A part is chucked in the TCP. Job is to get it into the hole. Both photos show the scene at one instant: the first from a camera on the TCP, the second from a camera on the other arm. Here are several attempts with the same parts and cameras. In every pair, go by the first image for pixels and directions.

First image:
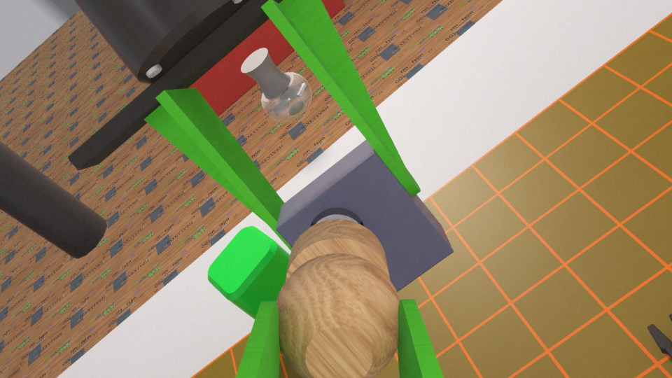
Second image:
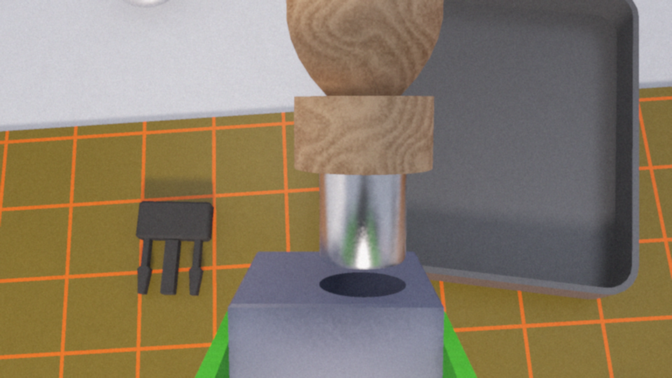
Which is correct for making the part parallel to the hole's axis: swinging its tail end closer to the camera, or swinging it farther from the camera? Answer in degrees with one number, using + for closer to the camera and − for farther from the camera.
0.0
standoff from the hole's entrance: 5 mm

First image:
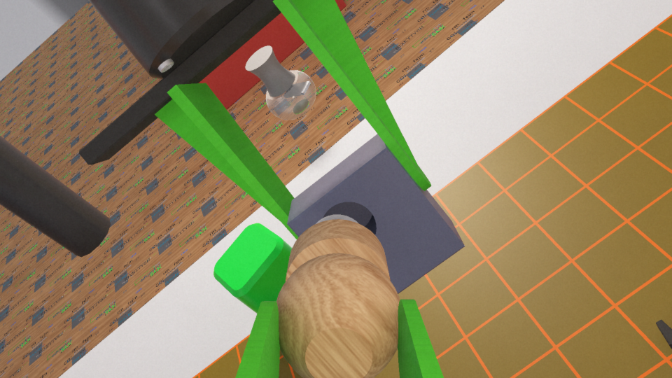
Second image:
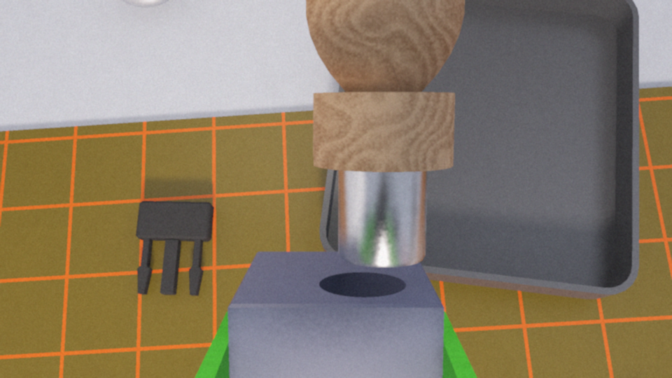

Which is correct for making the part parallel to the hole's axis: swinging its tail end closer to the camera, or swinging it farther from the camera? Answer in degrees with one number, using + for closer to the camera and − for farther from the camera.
0.0
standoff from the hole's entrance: 6 mm

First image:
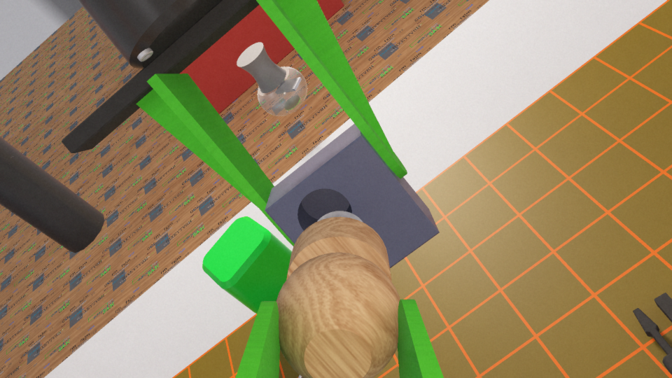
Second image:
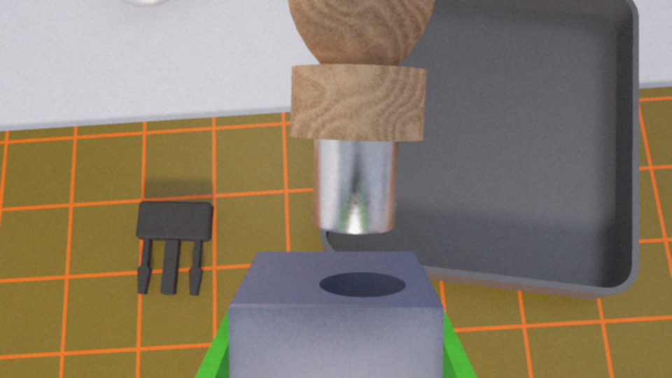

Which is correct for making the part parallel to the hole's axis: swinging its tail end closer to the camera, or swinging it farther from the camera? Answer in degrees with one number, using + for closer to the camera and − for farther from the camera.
1.3
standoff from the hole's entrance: 11 mm
